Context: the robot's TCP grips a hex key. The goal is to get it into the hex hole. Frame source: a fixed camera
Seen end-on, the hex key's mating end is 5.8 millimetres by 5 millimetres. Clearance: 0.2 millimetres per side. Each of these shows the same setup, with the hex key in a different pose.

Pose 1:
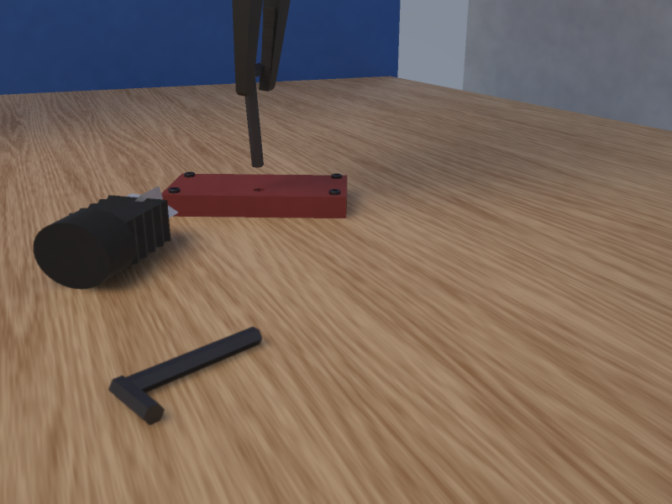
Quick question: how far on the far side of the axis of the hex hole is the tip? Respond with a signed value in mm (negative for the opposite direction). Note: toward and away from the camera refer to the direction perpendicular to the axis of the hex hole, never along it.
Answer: 0.0
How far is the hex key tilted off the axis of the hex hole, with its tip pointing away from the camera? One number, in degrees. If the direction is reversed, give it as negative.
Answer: 3
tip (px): [257, 166]

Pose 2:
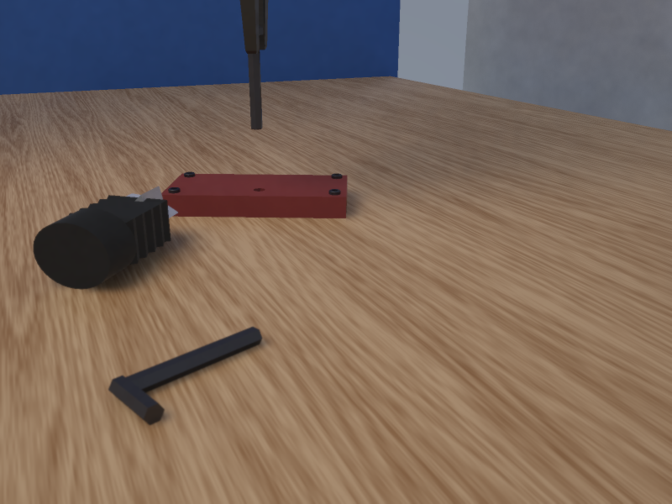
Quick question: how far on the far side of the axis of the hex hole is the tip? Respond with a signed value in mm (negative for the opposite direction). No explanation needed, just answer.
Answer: 0.0
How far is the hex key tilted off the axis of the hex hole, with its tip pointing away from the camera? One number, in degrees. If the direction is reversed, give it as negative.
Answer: 0
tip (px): [256, 128]

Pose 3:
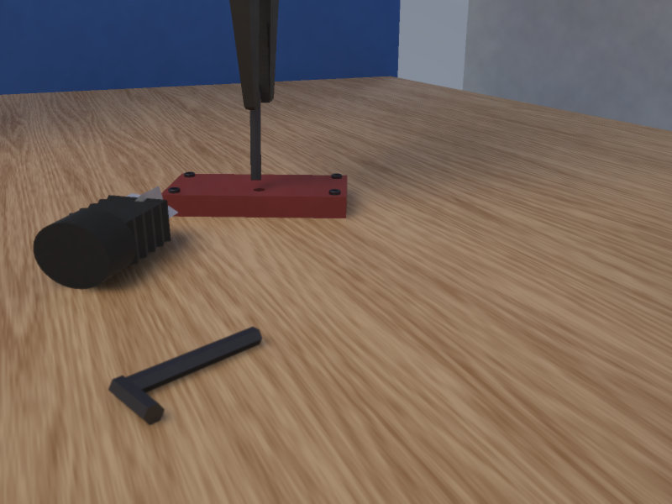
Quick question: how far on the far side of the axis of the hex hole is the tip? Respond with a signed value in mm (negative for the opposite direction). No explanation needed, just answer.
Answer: 1.6
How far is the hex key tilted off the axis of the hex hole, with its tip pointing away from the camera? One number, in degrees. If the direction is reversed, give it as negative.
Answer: -9
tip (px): [255, 179]
